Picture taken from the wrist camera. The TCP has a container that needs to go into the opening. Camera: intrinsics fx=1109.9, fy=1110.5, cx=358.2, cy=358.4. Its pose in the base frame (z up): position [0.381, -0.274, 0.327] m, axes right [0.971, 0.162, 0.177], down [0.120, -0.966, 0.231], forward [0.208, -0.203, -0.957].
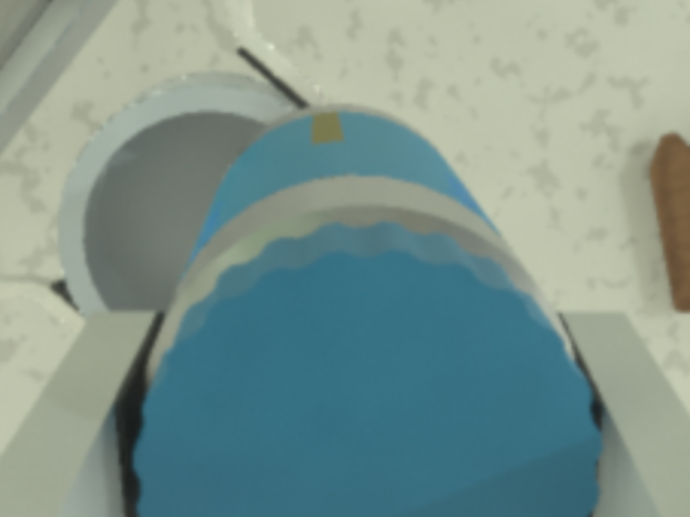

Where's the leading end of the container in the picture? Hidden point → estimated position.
[339, 230]
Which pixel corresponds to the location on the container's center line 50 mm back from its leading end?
[348, 307]
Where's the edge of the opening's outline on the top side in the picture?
[207, 111]
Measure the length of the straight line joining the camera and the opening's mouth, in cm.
21.0 cm
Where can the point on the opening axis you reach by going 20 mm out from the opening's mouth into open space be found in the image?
[209, 267]
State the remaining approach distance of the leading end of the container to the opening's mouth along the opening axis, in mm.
Unclear from nearly end-on: about 0 to 7 mm. A side view would help.
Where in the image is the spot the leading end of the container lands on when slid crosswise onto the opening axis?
[212, 244]
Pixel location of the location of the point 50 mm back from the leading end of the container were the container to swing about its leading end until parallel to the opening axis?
[364, 303]
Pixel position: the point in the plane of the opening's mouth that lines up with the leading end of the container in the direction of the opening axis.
[338, 227]
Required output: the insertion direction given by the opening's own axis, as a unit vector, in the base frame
[0.07, 0.10, -0.99]
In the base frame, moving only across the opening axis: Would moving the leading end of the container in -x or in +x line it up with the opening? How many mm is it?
-x, 22.5 mm
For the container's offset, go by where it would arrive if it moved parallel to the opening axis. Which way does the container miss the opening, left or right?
right
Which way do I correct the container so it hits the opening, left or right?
left
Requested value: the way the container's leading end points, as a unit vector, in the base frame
[0.11, 0.12, -0.99]
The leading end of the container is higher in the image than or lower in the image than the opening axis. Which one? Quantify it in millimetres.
higher, 2.2 mm
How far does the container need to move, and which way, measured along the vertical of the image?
2.2 mm toward the bottom
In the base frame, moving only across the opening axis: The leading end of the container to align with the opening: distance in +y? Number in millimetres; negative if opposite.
-6.2
